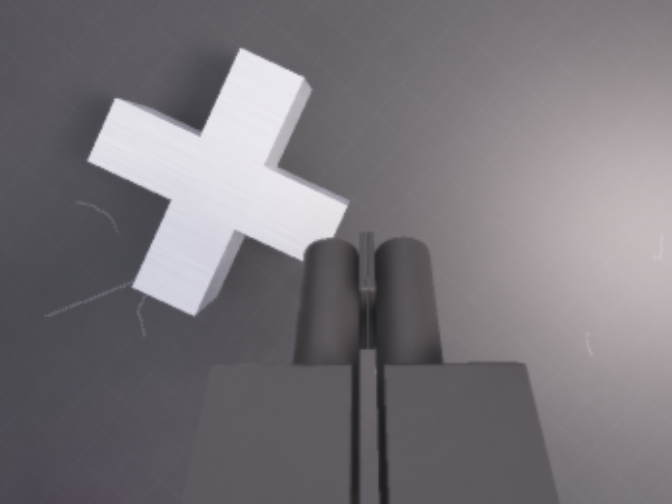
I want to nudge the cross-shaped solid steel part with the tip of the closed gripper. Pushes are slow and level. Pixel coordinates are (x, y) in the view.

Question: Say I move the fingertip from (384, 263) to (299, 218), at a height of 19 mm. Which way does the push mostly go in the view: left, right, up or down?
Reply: left

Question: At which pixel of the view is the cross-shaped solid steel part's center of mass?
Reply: (227, 182)

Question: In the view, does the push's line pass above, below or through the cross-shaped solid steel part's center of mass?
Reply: Through it

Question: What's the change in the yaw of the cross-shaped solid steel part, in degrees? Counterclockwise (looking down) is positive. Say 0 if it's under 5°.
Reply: 0
